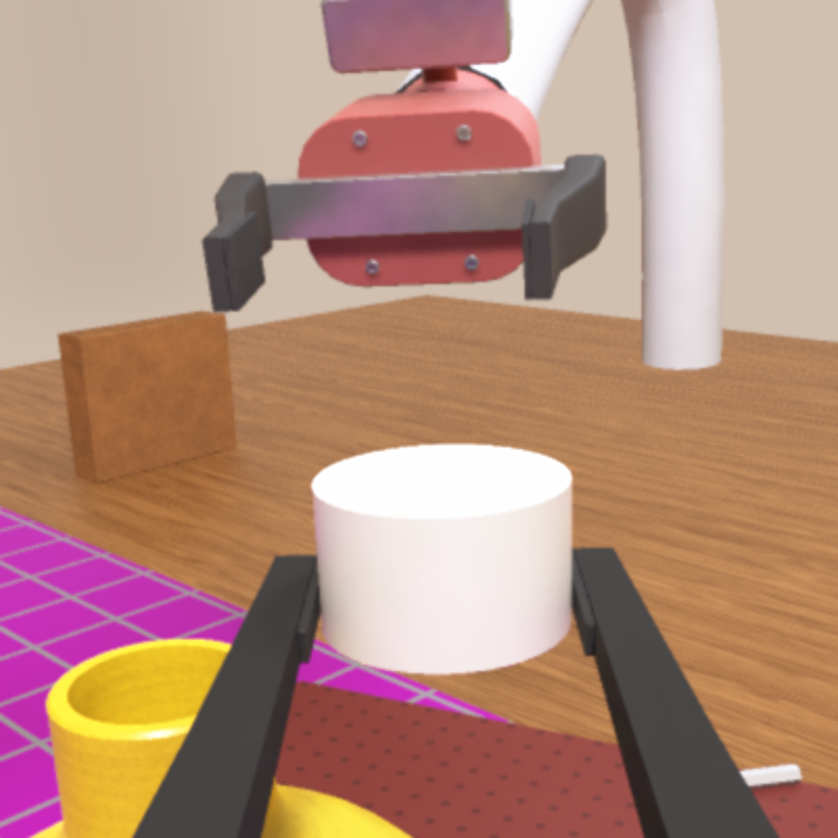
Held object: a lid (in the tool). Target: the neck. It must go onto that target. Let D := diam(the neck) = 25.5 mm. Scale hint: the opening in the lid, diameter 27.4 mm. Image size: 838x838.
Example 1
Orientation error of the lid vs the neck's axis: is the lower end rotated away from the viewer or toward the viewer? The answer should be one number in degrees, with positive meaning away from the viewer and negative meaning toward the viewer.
-1

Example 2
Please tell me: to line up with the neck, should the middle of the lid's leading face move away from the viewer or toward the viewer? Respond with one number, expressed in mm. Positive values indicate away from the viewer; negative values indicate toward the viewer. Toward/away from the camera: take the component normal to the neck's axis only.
-5.5

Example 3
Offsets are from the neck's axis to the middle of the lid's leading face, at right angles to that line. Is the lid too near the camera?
No
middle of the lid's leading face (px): (446, 621)
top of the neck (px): (158, 682)
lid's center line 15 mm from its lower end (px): (442, 508)
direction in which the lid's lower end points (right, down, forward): [0.03, 0.96, 0.29]
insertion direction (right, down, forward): [0.03, 0.95, 0.31]
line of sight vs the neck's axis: 65 deg
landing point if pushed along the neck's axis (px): (447, 638)
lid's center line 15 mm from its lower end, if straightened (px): (443, 509)
